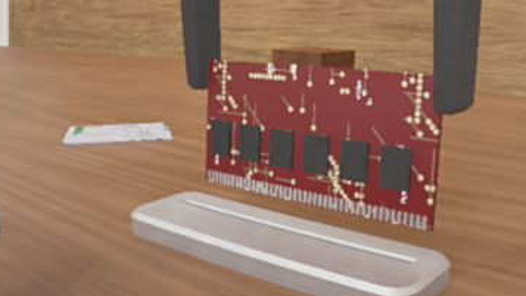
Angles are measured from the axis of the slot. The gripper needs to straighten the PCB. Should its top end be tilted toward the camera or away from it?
toward
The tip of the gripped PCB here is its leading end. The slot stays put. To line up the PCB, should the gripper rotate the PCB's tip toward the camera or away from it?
Rotate the tip 4° away from the camera.
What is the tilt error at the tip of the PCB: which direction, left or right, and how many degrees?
Left, 2°
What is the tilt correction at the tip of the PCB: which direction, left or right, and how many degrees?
Right, 2°
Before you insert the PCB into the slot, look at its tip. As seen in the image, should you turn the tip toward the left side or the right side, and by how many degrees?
The right side, 2 degrees
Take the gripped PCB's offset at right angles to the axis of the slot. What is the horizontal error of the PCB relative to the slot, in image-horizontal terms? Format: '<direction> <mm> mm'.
right 7 mm
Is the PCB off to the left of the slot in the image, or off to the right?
It's off to the right.
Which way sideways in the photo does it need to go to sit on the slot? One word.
left
